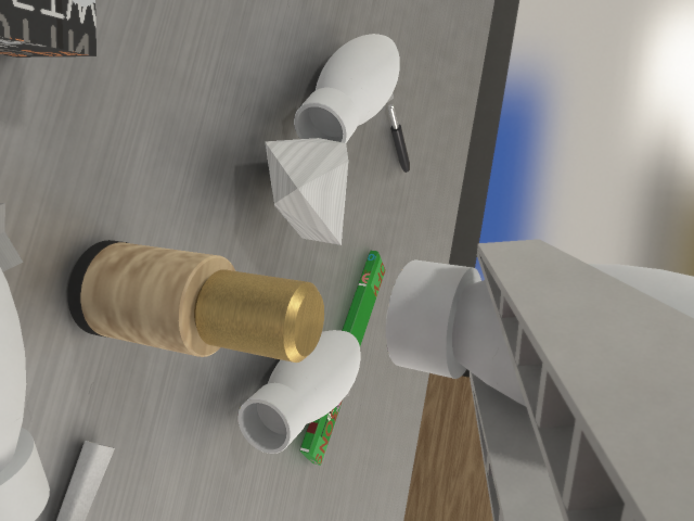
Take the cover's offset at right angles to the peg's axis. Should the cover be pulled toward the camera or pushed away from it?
pushed
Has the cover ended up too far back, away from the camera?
No
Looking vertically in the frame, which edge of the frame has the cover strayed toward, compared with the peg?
The top edge
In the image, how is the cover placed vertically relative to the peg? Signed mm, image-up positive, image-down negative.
+7 mm
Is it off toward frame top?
Yes
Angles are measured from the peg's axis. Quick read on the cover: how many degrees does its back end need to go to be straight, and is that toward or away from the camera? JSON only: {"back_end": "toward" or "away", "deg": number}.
{"back_end": "away", "deg": 5.3}
